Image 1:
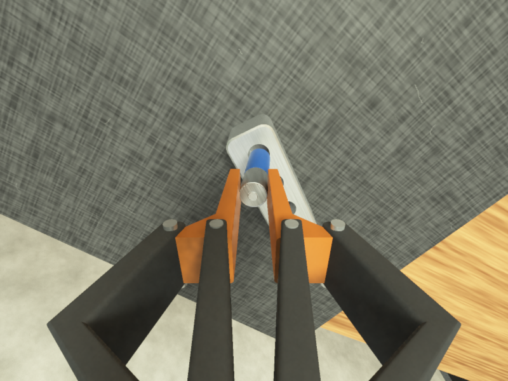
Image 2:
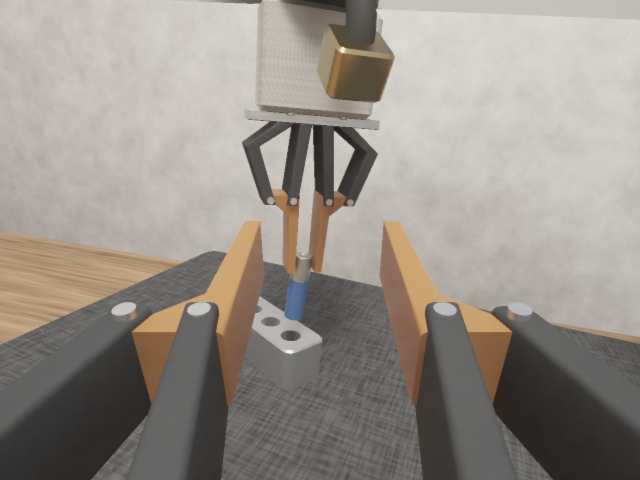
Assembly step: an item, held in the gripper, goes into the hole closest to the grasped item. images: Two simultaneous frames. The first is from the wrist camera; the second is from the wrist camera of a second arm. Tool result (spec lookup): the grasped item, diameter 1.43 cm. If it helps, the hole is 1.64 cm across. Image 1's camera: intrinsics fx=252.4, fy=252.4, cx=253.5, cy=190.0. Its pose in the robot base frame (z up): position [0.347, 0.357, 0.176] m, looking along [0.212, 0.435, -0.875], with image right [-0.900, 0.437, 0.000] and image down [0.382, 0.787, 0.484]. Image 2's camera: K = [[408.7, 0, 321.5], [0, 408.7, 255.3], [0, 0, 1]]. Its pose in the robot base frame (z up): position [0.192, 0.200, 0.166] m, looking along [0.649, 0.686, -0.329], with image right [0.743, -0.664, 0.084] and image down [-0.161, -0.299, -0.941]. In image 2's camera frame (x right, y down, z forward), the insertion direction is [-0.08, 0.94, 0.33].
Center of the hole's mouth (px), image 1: (258, 154)
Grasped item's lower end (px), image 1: (259, 158)
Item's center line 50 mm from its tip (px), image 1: (253, 195)
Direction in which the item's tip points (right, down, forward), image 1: [0.08, -0.48, 0.87]
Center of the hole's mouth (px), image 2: (290, 335)
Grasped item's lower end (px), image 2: (293, 316)
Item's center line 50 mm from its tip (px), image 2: (303, 255)
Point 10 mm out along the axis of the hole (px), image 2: (291, 324)
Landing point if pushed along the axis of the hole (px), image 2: (291, 338)
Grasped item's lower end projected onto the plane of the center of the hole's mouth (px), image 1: (259, 148)
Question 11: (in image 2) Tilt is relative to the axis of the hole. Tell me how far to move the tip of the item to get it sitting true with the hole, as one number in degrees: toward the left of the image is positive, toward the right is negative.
-5°
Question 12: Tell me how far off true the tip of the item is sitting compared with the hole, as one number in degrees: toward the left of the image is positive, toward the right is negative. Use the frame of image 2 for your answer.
5°
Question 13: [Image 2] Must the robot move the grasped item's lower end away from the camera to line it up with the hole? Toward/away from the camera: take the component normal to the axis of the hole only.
Yes
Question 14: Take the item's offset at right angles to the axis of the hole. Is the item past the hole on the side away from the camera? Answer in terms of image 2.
No
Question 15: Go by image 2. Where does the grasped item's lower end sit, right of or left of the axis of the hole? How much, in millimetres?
Right, 1 mm
